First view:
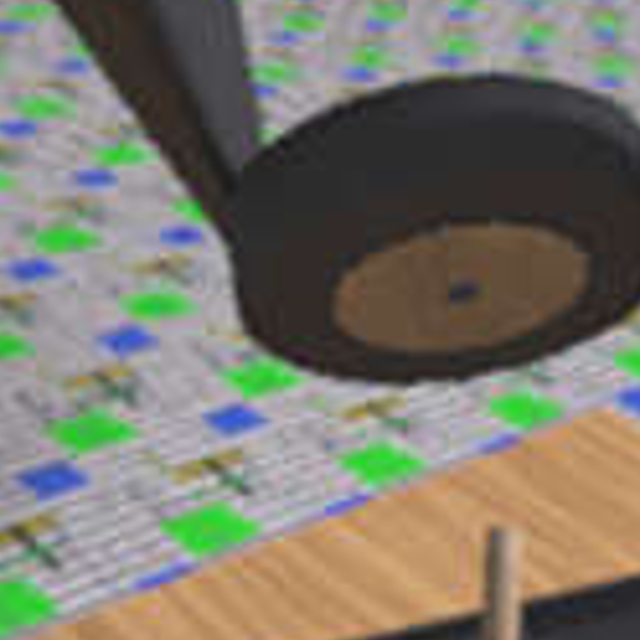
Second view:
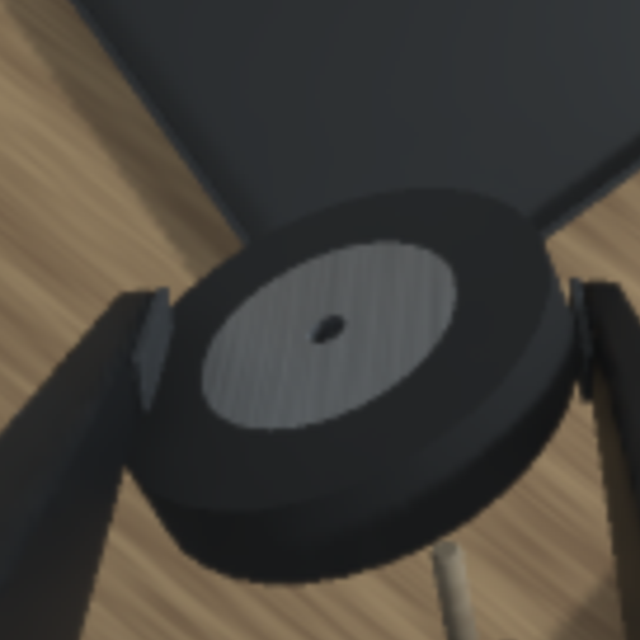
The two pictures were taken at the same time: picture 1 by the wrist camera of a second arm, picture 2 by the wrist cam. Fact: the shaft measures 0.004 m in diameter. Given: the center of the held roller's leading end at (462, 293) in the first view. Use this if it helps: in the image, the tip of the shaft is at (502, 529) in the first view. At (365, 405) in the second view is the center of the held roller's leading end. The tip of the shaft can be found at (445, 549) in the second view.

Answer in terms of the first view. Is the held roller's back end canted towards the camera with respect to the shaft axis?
yes

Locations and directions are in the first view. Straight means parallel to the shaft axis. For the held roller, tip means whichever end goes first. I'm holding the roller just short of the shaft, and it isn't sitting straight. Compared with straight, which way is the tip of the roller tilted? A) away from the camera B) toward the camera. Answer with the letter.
A

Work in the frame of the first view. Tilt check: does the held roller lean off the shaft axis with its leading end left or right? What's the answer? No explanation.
right

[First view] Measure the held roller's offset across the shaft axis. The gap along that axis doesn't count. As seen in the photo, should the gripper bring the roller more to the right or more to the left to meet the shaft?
It should bring it more to the right.

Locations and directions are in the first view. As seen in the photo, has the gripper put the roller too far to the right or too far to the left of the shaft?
It has put it too far to the left.

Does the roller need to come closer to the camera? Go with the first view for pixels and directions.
No.
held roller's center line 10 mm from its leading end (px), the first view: (447, 216)
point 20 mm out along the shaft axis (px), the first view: (508, 366)
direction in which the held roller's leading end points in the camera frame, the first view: [0.20, 0.93, -0.31]
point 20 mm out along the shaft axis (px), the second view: (421, 419)
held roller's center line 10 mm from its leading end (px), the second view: (331, 338)
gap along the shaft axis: 26.6 mm
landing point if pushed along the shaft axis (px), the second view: (402, 583)
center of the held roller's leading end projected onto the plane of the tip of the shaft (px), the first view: (452, 511)
